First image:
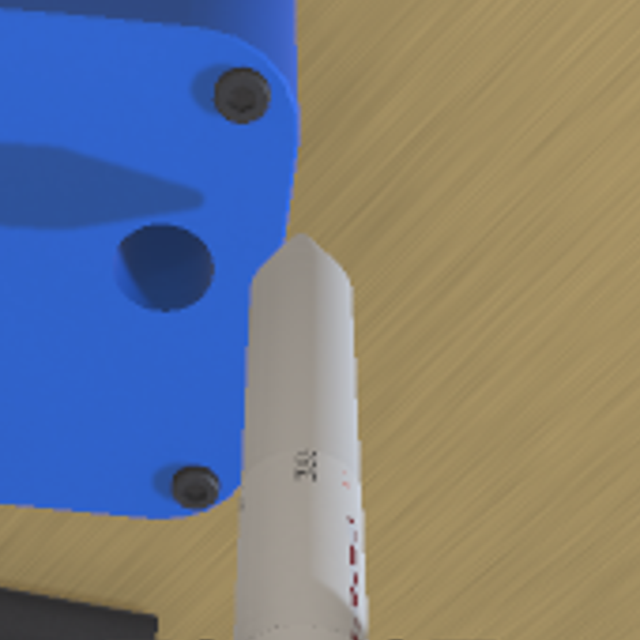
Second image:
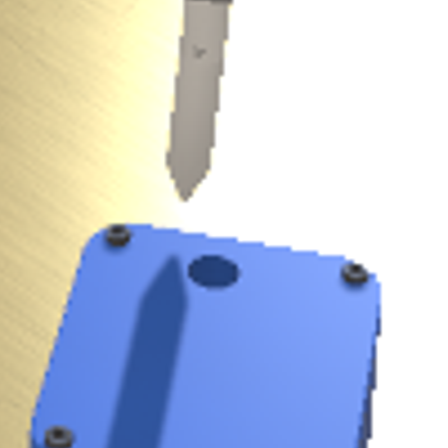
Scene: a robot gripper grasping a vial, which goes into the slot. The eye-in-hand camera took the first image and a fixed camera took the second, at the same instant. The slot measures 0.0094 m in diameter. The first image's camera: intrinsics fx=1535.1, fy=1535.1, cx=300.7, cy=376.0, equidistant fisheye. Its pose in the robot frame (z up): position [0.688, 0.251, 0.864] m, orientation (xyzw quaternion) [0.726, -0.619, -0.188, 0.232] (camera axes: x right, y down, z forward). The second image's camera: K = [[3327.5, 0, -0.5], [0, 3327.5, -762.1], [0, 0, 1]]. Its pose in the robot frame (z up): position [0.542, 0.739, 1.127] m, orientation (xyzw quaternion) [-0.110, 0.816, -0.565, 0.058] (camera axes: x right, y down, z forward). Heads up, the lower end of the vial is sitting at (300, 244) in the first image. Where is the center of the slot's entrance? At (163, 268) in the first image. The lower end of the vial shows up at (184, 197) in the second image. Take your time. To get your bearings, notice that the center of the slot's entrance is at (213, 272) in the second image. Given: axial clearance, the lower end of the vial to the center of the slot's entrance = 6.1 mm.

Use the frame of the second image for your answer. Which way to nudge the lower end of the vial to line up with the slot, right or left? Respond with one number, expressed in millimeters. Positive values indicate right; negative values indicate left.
+6.1
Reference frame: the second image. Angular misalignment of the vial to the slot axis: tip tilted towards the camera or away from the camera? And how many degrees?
1 degree away
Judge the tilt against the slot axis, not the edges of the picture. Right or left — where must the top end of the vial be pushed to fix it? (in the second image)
It must be pushed to the left.
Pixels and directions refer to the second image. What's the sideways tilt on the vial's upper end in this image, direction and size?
Right, 3°
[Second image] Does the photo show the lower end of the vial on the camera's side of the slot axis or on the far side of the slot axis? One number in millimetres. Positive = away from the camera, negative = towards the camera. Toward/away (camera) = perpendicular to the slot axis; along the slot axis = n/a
+12.5
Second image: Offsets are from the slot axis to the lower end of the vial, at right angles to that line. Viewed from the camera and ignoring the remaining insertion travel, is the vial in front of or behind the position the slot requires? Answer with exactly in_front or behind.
behind
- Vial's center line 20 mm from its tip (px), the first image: (300, 386)
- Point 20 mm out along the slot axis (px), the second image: (219, 179)
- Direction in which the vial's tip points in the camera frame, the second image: [-0.08, 0.92, 0.37]
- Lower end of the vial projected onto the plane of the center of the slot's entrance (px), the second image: (182, 225)
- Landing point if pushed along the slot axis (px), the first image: (299, 210)
